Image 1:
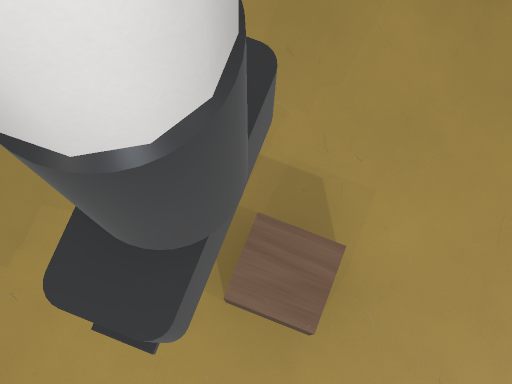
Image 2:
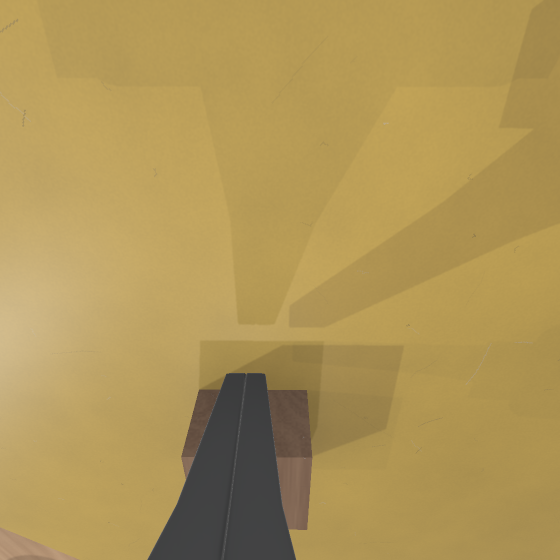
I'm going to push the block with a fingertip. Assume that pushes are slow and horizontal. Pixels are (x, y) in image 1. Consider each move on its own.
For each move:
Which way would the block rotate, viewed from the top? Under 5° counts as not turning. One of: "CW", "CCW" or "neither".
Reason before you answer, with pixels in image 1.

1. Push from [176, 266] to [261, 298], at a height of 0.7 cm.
Center of mass: [284, 275]
Looking along the push, its line passes 1.2 cm right of the center of mass.
Pushing on the right turns it counterclockwise.
Answer: CCW

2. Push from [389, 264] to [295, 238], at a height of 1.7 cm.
Center of mass: [284, 275]
Looking along the push, its line passes 1.6 cm right of the center of mass.
Pushing on the right turns it counterclockwise.
Answer: CCW

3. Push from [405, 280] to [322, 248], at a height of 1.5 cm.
Center of mass: [284, 275]
Looking along the push, its line passes 1.6 cm right of the center of mass.
Pushing on the right turns it counterclockwise.
Answer: CCW
